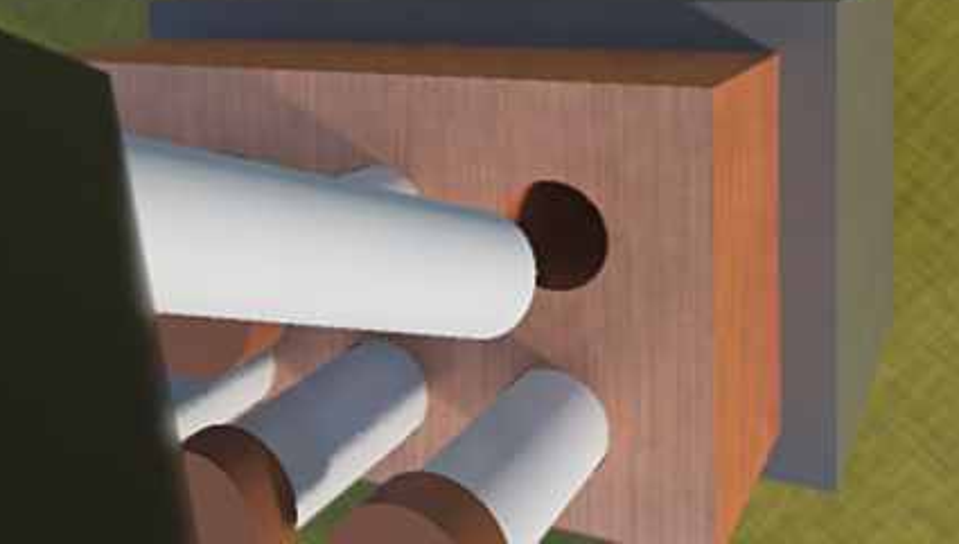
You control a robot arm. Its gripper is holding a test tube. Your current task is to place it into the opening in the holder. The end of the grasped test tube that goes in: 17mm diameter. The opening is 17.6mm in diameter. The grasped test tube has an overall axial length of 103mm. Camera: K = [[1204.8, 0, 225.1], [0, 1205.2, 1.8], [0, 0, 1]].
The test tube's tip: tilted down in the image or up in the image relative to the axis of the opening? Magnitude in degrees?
16° down

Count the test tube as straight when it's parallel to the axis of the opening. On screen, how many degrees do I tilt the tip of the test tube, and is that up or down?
16°, up

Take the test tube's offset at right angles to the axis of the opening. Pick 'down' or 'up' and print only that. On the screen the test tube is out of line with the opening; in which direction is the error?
up

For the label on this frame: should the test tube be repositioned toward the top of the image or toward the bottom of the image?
Bottom

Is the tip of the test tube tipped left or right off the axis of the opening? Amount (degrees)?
13° right

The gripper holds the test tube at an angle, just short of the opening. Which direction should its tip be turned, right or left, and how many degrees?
Left, 13 degrees
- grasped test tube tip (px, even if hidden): [483, 274]
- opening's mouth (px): [552, 235]
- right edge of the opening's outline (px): [608, 243]
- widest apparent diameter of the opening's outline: 117 px
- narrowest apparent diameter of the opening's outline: 103 px
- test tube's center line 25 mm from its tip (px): [369, 257]
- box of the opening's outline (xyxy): [498, 180, 608, 291]
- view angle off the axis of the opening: 23°
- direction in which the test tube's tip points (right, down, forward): [0.70, 0.23, 0.67]
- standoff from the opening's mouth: 30.8 mm
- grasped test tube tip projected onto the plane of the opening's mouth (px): [556, 227]
